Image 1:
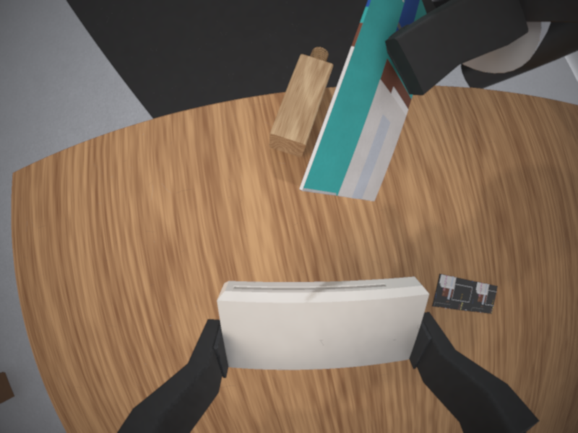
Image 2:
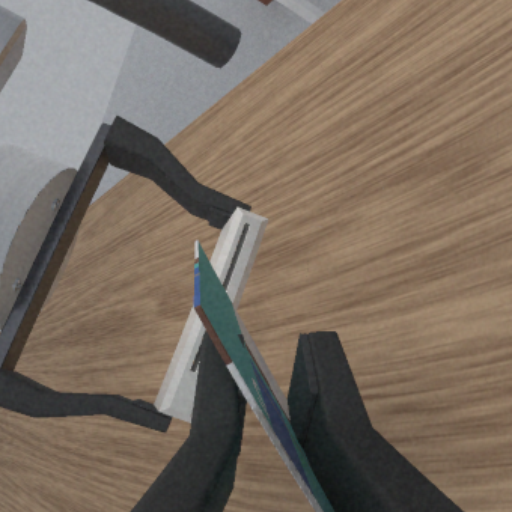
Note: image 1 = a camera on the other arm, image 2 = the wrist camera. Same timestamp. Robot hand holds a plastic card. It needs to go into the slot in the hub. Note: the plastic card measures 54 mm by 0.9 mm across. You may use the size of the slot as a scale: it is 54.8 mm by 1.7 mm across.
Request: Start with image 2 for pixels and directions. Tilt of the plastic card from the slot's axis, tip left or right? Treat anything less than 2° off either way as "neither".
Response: right
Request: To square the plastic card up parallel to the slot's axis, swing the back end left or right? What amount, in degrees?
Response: 6° right
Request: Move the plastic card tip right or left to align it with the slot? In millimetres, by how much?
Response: 0.6 mm left
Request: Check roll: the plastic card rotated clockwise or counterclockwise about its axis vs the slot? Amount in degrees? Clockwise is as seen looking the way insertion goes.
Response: 50° counterclockwise
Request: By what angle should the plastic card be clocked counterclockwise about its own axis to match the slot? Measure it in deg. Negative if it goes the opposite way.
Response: -50
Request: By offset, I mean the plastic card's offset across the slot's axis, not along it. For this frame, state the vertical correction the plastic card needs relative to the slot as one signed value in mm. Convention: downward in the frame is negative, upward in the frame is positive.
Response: +12.3 mm
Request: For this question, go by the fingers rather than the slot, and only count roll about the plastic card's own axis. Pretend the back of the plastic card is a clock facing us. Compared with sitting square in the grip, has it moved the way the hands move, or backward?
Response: It has moved backward, 29°.
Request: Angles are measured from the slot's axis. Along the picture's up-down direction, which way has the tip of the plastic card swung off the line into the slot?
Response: Upward
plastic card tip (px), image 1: x=346, y=197
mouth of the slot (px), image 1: x=311, y=288
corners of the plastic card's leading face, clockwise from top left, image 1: x=302, y=190, x=371, y=200, x=373, y=201, x=305, y=191
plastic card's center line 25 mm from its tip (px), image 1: x=373, y=126
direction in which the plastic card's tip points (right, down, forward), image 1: [-0.33, 0.91, 0.23]
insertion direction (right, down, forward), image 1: [0.00, 0.97, 0.25]
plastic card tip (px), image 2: x=242, y=324
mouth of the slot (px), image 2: x=221, y=295
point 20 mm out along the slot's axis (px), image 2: x=232, y=287
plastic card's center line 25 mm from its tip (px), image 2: x=251, y=350
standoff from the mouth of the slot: 31.4 mm
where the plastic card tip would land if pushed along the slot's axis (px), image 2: x=223, y=331
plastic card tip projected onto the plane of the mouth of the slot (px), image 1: x=340, y=280
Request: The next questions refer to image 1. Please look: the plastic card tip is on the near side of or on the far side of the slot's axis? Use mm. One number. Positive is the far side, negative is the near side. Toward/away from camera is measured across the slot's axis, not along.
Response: 6.6
